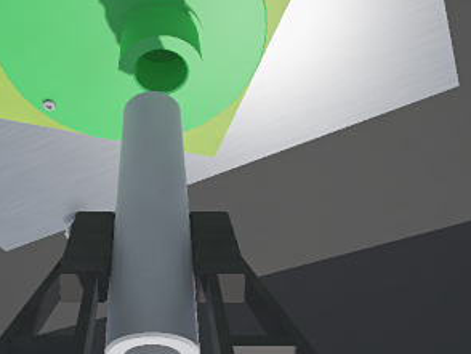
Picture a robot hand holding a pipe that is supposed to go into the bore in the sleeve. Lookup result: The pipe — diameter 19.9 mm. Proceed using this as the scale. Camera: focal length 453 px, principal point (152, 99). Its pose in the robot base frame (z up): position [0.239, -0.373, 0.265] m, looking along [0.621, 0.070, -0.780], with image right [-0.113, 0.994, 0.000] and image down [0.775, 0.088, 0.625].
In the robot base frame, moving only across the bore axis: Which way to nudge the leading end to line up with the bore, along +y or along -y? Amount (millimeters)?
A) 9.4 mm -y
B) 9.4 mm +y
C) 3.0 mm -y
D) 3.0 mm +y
D
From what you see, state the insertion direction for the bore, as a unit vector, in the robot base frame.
[0.00, 0.00, -1.00]
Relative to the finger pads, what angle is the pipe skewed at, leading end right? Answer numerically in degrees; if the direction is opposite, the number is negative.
0
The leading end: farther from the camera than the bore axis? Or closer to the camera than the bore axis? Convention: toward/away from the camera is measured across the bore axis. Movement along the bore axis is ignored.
farther
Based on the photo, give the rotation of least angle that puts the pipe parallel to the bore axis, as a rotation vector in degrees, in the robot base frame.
[0, 0, 0]
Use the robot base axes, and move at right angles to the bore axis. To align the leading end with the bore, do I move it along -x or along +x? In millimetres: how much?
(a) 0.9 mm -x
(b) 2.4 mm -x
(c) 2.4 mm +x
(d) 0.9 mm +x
b
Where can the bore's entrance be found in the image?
(160, 72)
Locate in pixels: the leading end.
(152, 114)
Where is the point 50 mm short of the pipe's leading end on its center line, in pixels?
(152, 240)
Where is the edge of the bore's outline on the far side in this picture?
(160, 93)
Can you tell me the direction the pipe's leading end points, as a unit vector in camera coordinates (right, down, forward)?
[0.00, -0.63, 0.78]
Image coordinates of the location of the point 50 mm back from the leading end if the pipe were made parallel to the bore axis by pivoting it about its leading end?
(152, 240)
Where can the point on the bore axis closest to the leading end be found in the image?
(161, 109)
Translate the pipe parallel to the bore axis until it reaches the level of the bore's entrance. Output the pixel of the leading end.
(152, 77)
